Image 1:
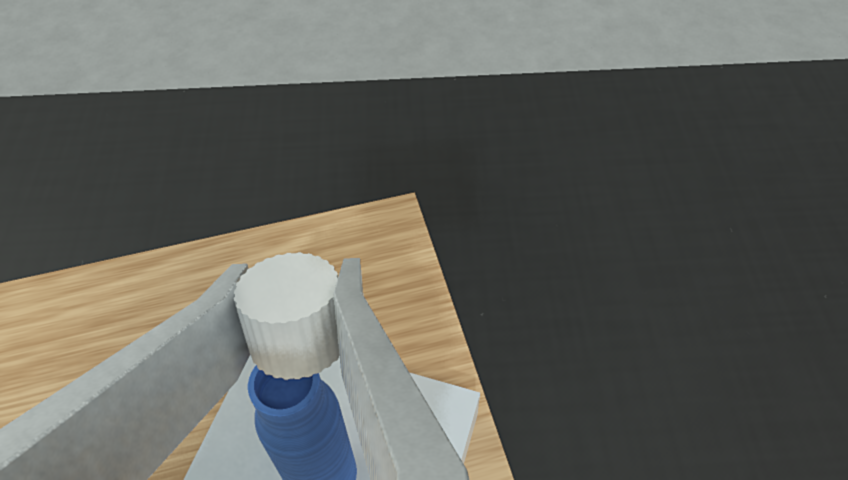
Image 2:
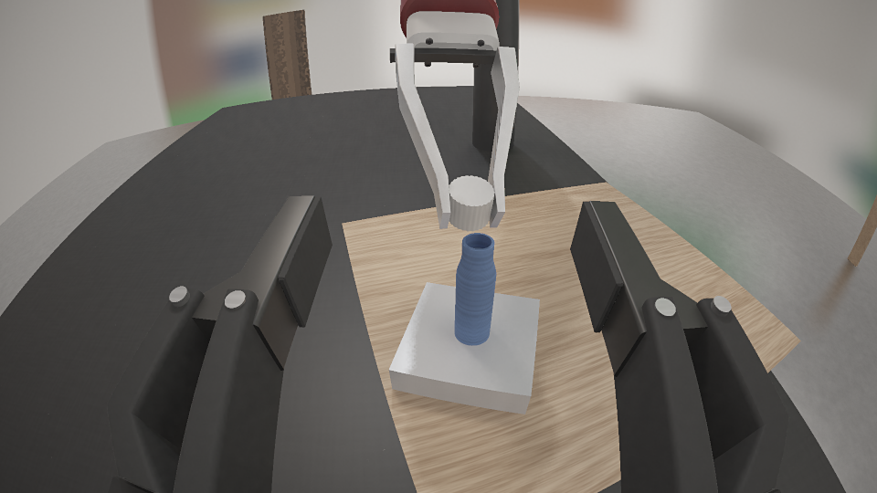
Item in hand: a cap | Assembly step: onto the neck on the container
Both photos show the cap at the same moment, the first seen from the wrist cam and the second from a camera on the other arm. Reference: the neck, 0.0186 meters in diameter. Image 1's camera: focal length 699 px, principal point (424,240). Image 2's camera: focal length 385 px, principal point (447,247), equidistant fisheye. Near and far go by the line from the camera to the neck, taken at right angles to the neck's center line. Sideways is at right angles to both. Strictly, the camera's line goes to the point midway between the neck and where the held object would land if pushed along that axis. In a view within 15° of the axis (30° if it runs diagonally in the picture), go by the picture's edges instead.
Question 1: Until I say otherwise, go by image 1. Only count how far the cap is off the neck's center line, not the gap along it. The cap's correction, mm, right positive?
-7.0 mm
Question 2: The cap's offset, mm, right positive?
7.0 mm
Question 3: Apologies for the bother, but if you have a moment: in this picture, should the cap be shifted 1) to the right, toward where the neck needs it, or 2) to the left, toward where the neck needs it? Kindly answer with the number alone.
2
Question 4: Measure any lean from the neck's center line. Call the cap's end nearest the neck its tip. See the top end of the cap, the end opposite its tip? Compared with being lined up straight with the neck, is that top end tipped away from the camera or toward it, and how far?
Away from the camera, 15 degrees.
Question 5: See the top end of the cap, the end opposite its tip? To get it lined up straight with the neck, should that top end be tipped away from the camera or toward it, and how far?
Toward the camera, 15 degrees.
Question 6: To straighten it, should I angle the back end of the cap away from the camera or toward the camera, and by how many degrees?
Toward the camera, 15 degrees
